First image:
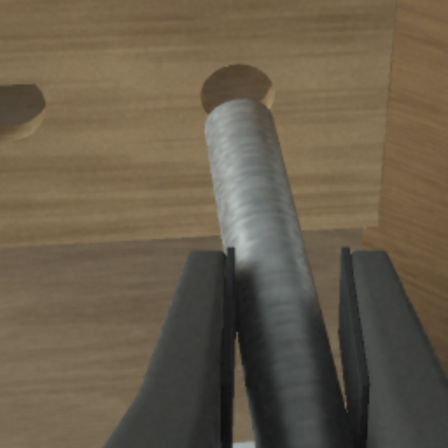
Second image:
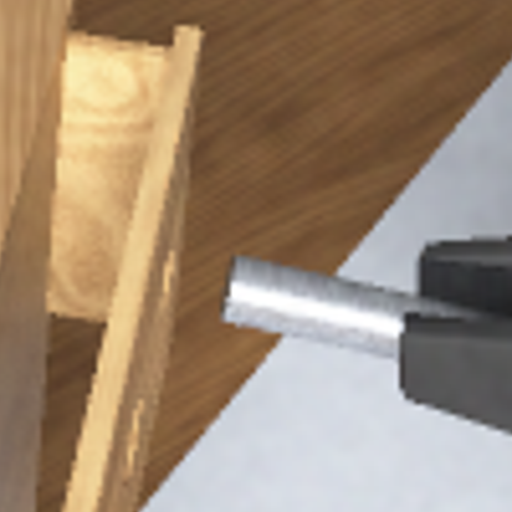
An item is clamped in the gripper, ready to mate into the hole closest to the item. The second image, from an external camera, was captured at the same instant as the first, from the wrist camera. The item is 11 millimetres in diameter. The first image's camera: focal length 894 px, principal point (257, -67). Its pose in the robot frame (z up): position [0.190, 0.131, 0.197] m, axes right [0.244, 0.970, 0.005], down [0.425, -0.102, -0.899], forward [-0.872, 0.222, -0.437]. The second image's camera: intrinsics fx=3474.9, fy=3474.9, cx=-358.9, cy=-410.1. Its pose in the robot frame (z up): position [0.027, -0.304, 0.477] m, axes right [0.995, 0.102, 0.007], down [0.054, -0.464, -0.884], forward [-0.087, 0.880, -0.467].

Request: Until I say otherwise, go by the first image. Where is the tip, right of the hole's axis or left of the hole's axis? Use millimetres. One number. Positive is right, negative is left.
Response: -0.2
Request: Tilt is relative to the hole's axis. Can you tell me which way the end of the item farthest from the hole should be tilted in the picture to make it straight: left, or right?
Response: Left
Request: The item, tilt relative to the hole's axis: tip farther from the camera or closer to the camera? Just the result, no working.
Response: closer
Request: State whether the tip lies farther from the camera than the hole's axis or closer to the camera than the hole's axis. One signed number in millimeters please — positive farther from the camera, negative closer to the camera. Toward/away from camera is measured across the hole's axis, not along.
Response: -1.7
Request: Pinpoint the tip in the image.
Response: (239, 124)
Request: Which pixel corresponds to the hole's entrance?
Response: (237, 95)
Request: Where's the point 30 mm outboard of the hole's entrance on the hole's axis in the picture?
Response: (251, 225)
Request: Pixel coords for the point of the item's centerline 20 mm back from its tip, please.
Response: (260, 228)
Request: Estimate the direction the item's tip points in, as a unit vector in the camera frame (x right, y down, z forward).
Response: [-0.16, -0.55, 0.82]
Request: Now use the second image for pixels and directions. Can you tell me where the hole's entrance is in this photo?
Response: (166, 283)
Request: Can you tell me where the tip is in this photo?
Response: (227, 287)
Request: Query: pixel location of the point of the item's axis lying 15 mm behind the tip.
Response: (317, 307)
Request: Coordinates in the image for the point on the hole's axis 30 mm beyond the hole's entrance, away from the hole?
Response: (349, 315)
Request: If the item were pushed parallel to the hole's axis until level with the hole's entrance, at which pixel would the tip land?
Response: (167, 276)
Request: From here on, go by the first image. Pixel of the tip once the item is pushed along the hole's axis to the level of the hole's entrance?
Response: (235, 87)
